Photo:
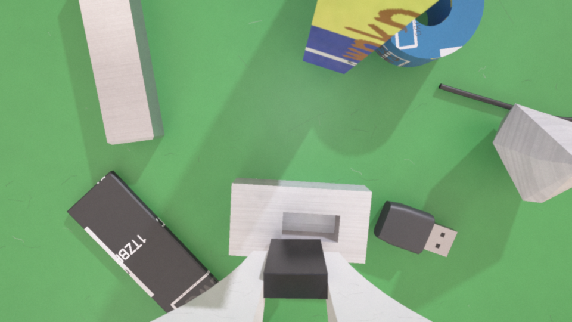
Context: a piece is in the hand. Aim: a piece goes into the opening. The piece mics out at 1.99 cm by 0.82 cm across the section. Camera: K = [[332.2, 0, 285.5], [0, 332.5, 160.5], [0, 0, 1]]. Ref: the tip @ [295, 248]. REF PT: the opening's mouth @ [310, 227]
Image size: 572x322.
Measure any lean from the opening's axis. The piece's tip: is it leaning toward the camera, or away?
away
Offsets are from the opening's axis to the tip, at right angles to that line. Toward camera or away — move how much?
7.4 mm toward the camera.
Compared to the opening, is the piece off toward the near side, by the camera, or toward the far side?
Toward the far side, 7.4 mm.
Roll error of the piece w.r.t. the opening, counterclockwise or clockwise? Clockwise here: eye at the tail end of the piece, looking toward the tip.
counterclockwise
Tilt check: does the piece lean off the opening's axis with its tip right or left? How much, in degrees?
1° right
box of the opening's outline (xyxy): [281, 212, 340, 242]
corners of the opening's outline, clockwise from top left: [283, 212], [340, 215], [338, 242], [281, 239]
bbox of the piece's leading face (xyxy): [271, 238, 320, 258]
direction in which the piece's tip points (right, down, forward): [0.03, -0.10, 0.99]
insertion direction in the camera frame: [0.01, -0.13, 0.99]
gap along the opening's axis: 1.7 mm
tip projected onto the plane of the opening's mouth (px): [295, 246]
